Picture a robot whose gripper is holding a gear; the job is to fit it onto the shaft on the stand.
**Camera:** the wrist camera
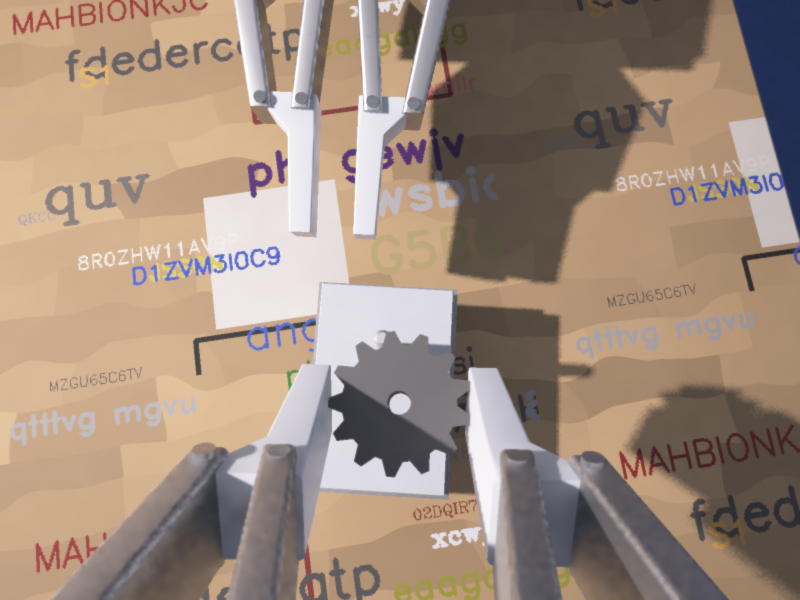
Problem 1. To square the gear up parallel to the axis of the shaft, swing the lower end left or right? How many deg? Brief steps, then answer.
Lower end at [400, 404]
10 mm back along its center line: [399, 402]
If it were straight, that would be at [400, 403]
The difference has a component of 1.0 px left
At about 3.73 px/mm, that's 1.0 / 3.73 = 0.3 mm
Its upper end leans asin(0.3 / 10) = 2° that way, so its lower end points right
=> 2 deg left
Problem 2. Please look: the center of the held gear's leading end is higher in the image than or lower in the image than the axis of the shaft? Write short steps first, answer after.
Lower end at [400, 404], shaft at [382, 337]
Gap along the axis ≈ 34.4 mm
Pushed straight on, it lands at [400, 406]
Its miss has a component of 68.4 px down in the image
Scale that way ≈ 2.96 px/mm
Offset = 68.4 / 2.96 = 23.1 mm
=> lower
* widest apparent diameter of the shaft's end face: 11 px
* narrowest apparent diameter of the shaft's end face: 11 px
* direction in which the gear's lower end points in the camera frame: [0.03, 0.21, 0.98]
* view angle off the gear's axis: 3 deg
